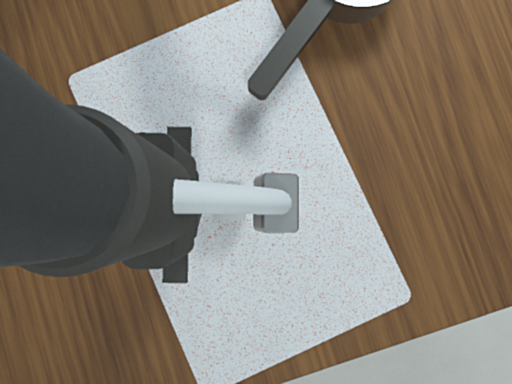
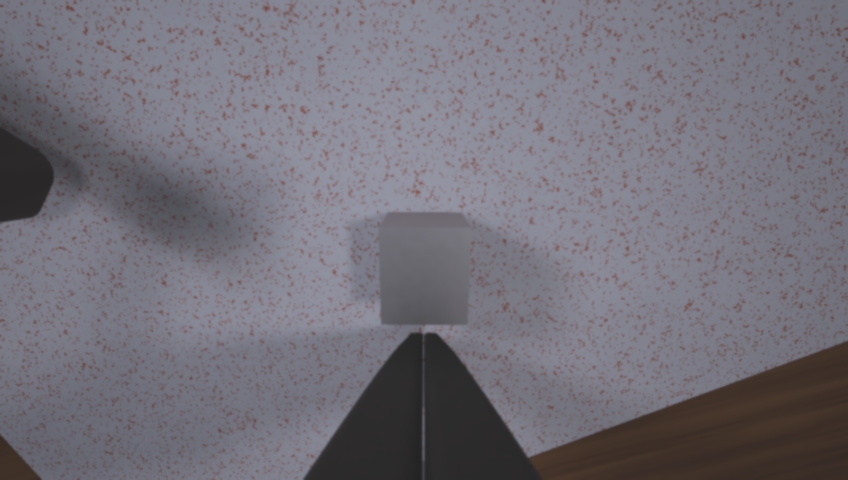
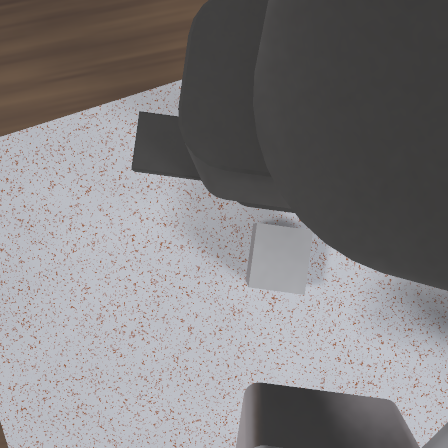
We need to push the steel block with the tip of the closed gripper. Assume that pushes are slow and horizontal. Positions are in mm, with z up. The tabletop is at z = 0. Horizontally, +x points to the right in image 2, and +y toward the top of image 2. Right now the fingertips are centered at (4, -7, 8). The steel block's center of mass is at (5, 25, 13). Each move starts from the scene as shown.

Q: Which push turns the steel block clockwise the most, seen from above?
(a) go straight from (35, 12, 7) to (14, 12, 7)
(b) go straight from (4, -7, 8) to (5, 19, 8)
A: (a)

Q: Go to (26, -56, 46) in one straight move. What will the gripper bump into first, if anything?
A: Nothing

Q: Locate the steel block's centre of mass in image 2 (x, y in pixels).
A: (424, 263)

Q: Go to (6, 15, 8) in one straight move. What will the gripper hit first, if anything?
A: The steel block

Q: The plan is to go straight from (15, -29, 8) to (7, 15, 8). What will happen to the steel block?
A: It slides along with almost no turn.

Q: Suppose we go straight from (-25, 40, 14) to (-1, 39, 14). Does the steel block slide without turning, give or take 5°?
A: No.
